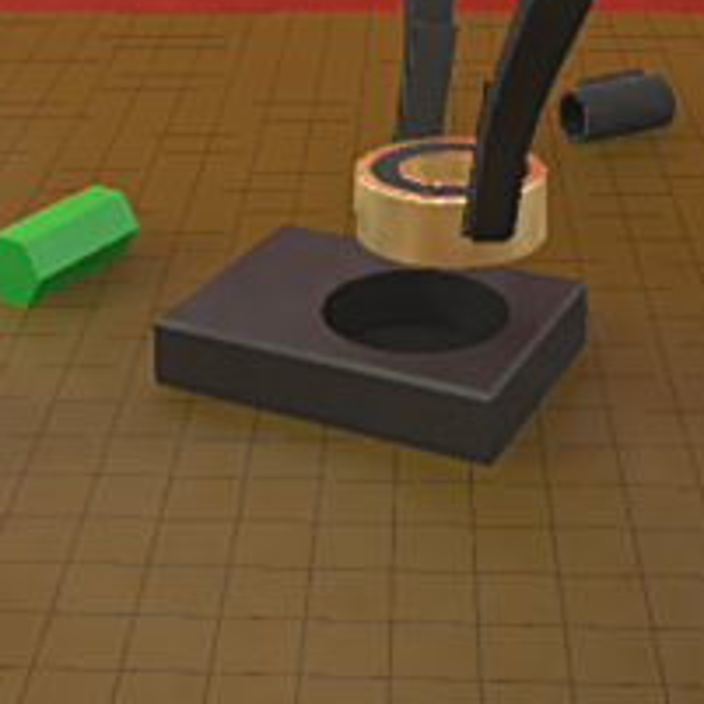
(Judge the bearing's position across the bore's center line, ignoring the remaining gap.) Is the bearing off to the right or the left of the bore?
It's off to the right.
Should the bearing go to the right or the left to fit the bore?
It should go to the left.
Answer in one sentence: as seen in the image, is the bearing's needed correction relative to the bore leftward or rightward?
Its needed correction is leftward.
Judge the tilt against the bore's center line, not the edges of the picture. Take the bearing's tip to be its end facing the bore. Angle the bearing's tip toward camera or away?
away
